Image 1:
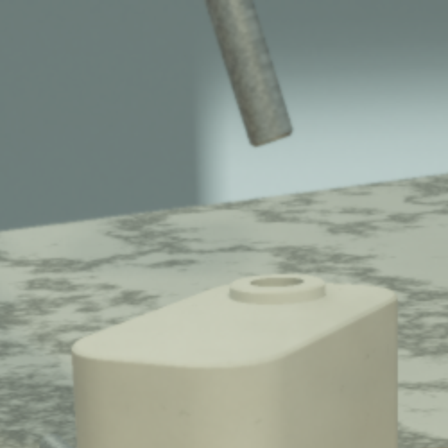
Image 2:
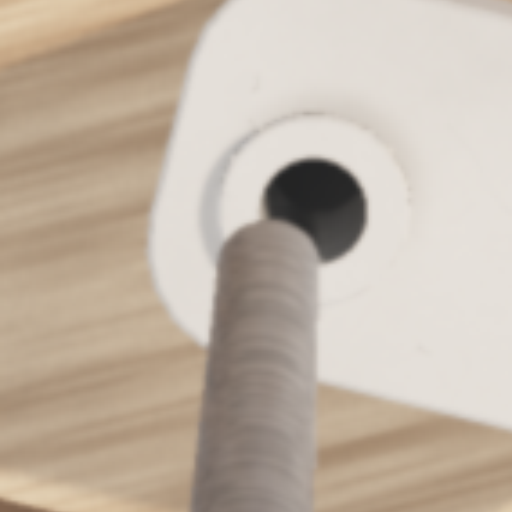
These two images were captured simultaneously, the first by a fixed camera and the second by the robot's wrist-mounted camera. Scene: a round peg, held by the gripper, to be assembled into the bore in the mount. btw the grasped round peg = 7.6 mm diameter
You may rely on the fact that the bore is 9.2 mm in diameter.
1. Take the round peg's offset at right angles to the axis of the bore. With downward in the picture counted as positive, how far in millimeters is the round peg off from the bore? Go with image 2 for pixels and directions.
+1 mm

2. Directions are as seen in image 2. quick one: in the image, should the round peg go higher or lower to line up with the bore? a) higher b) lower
a

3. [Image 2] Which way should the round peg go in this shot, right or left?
It should go right.

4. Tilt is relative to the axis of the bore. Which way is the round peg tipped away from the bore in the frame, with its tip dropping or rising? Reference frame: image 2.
rising

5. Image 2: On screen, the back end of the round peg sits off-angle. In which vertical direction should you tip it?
Up
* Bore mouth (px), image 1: (277, 282)
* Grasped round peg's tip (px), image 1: (272, 141)
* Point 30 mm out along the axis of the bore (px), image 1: (273, 101)
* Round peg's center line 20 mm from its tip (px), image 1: (236, 24)
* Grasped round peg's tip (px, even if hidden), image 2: (268, 262)
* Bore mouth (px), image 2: (313, 211)
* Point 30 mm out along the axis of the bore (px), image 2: (305, 265)
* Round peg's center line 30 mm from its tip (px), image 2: (254, 463)
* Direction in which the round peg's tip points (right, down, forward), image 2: [-0.05, -0.34, 0.94]
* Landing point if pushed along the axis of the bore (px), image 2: (278, 220)
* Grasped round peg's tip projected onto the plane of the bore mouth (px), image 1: (275, 279)

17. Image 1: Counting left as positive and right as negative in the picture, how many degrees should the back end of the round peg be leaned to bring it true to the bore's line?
-16°
